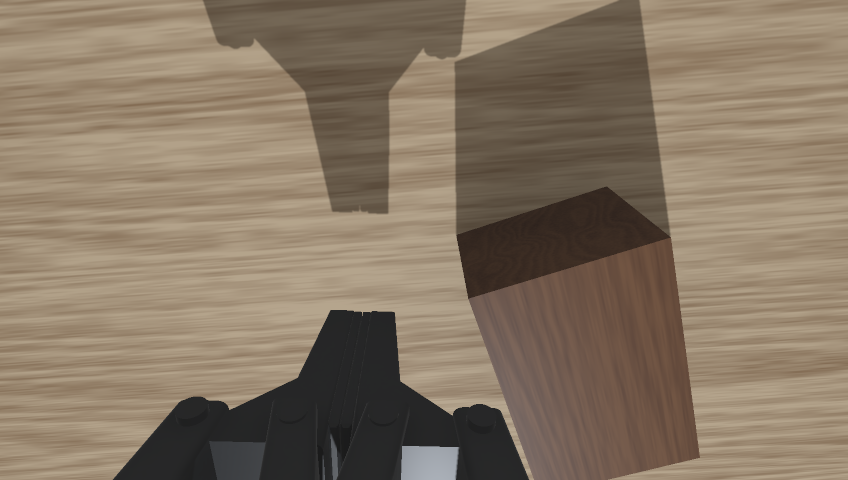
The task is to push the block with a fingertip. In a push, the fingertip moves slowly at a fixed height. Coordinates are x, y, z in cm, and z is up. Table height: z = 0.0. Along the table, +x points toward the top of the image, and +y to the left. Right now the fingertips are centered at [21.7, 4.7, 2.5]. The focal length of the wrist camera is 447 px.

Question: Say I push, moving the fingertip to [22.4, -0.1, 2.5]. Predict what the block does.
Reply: It slides, and turns clockwise by about 35° (seen from above).

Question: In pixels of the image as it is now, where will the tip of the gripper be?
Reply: [576, 322]

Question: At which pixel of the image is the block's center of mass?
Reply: [573, 341]
